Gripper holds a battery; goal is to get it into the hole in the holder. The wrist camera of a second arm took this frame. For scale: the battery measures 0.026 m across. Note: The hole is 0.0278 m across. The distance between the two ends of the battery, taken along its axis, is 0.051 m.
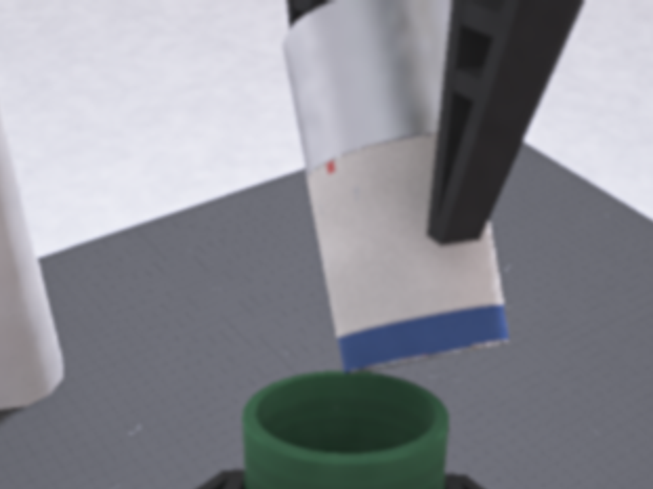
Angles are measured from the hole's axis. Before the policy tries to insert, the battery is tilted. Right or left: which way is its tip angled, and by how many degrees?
Right, 13 degrees

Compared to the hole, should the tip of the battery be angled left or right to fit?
Left.

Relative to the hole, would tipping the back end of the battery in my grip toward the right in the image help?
Yes

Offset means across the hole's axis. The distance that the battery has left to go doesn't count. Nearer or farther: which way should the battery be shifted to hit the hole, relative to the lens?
Nearer

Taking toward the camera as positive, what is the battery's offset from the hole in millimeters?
-7.1 mm

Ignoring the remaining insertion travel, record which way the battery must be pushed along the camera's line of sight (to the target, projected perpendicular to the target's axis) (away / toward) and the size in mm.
Toward, 7.1 mm

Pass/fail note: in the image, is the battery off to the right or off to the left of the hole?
Off to the right

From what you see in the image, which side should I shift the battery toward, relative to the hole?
The left

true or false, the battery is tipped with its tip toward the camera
true

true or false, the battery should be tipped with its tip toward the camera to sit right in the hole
false

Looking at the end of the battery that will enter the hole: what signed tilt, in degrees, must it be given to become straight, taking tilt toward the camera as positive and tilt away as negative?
-24°
